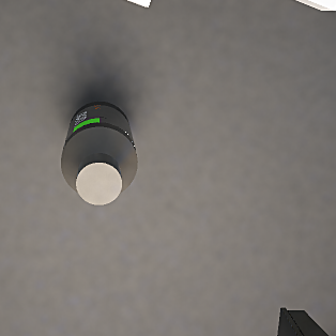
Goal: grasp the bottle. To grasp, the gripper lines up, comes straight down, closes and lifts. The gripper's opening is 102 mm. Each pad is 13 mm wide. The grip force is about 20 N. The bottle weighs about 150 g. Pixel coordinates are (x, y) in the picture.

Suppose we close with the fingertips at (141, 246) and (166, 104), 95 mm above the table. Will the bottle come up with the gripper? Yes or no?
No
